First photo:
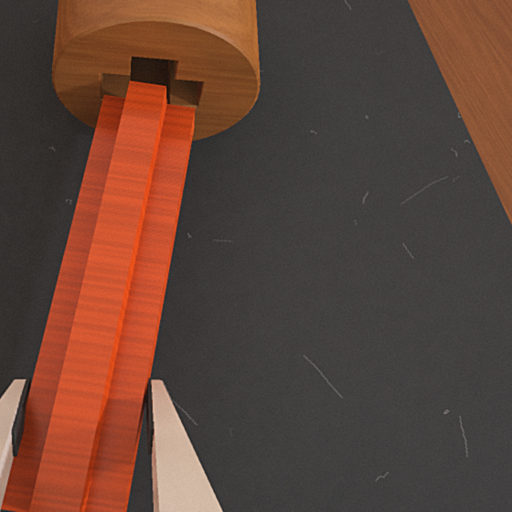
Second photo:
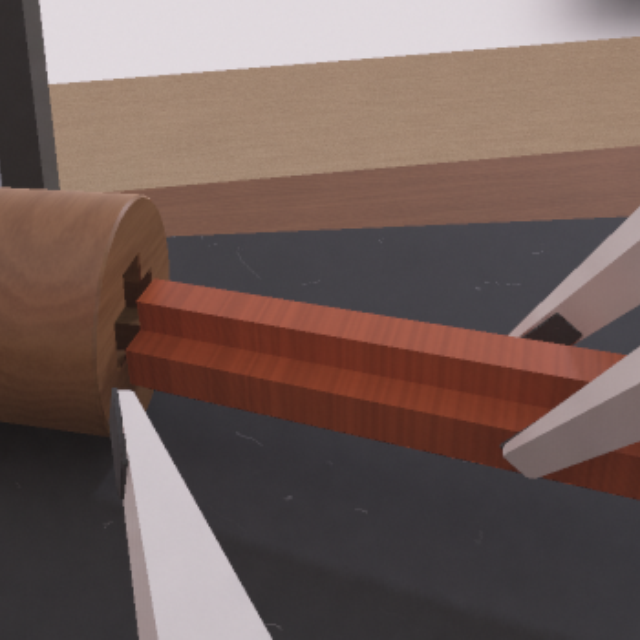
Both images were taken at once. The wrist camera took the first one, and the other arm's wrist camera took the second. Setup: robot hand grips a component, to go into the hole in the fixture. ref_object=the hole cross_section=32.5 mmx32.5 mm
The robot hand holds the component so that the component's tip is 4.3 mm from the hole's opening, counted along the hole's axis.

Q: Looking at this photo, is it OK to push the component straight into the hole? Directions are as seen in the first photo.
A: Not yet. Swing the component's tail end 9° right, pivoting on its leading end. Roll it 6° clockwise, as seen from its tail end. Shift the component 5.3 mm to the near side. Then slide it straight in.
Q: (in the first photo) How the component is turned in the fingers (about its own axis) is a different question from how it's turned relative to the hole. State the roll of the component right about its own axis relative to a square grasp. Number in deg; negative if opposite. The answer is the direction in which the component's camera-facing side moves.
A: -6
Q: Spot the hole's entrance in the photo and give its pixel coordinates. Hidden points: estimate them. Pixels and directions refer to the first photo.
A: (151, 91)
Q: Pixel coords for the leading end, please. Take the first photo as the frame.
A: (150, 111)
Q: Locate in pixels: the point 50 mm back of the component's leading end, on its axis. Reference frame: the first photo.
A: (121, 249)
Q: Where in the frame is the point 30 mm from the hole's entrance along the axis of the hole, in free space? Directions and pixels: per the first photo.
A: (149, 173)
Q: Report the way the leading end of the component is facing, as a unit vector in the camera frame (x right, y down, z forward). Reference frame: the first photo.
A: [0.14, -0.92, 0.36]
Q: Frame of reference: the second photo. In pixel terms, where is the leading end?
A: (151, 334)
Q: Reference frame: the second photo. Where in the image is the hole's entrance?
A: (135, 316)
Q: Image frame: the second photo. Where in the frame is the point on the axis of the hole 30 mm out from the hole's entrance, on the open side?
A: (241, 326)
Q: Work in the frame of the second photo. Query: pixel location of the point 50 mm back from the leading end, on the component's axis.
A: (329, 368)
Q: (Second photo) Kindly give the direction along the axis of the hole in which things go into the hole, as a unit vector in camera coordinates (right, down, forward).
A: [-0.95, -0.05, 0.29]
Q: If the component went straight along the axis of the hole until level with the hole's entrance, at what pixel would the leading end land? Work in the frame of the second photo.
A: (137, 332)
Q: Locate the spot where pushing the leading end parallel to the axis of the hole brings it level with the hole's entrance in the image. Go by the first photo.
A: (150, 100)
